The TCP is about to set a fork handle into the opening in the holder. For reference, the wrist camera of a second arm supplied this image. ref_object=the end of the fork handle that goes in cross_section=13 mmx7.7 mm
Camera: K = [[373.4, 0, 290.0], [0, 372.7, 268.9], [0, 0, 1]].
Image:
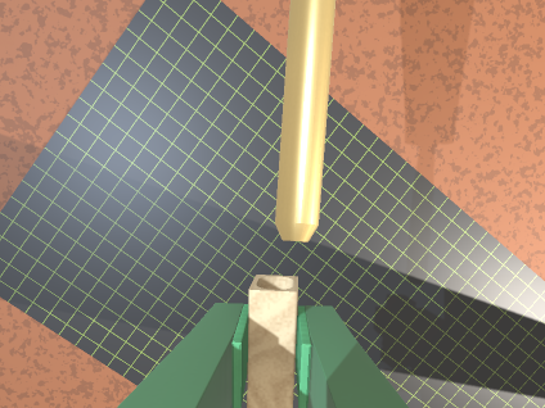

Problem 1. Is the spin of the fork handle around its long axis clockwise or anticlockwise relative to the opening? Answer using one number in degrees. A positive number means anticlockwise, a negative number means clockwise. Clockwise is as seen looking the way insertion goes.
31

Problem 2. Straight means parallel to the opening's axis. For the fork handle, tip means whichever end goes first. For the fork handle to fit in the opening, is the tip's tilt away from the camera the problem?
No

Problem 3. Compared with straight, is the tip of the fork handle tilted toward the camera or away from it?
The tip is tilted 8° toward the camera.

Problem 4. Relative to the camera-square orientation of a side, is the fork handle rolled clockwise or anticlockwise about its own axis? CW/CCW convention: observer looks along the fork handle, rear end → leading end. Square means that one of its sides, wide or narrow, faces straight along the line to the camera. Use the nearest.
Anticlockwise

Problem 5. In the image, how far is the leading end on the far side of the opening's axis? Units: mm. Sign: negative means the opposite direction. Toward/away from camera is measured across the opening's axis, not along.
-7

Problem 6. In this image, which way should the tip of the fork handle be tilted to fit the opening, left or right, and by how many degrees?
Right, 2 degrees

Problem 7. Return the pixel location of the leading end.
(294, 241)

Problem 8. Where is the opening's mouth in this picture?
(275, 282)

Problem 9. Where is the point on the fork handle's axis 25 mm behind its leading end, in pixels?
(302, 134)

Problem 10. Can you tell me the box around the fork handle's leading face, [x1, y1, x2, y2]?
[282, 240, 308, 241]

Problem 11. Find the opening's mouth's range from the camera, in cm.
9.9 cm

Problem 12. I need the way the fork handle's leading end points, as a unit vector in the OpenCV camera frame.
[-0.07, 1.00, 0.07]

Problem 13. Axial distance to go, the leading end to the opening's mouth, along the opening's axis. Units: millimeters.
12 mm

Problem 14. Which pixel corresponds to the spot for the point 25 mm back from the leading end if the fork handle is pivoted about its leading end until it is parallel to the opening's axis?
(299, 131)

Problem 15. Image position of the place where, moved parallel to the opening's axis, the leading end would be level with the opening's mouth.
(292, 289)

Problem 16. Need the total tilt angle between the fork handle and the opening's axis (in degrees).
8 degrees
